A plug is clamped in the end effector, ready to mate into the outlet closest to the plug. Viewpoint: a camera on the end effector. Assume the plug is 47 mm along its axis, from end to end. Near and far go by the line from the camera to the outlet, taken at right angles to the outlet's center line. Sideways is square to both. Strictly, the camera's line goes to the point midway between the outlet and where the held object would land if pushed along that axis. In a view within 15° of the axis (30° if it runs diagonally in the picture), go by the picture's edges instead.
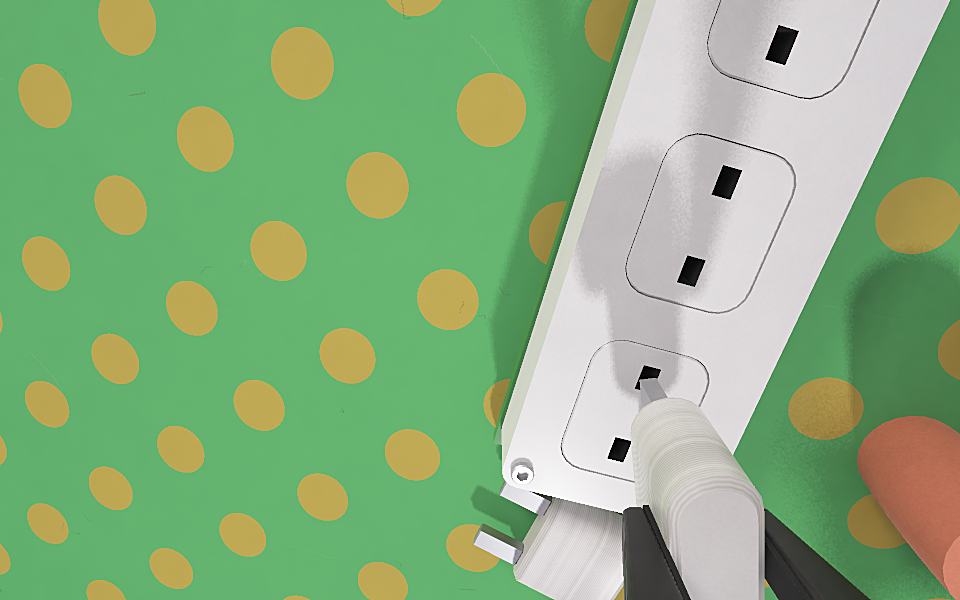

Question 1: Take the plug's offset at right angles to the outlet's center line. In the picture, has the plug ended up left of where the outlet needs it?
No

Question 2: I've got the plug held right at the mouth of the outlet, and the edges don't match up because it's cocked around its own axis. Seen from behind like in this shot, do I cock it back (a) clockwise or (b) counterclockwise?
a

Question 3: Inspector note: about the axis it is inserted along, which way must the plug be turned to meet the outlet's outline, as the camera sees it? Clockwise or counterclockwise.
clockwise

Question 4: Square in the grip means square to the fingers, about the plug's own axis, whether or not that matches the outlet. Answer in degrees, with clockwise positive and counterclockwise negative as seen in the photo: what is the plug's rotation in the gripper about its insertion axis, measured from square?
-8.4°

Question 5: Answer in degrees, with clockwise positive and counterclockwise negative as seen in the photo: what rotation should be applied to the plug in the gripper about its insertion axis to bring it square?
+8.4°
